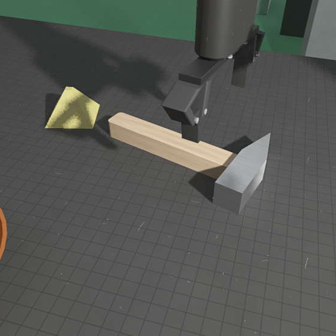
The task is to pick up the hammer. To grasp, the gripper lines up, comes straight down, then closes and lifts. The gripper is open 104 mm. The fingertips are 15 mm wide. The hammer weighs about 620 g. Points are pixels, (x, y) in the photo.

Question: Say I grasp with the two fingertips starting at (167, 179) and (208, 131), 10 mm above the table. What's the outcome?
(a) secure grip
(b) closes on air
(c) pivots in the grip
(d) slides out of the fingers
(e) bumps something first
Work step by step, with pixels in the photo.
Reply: Way in: clear.
The fingers overlap it by 12 mm from their tips.
Width at the pads: 26 mm
Once gripped, the pads press on it head-on.
Weight: about 620 g
Center of mass: (238, 170), 62 mm horizontally from the middle of where it's gripped
That's more twist than the pads can resist.
Answer: c
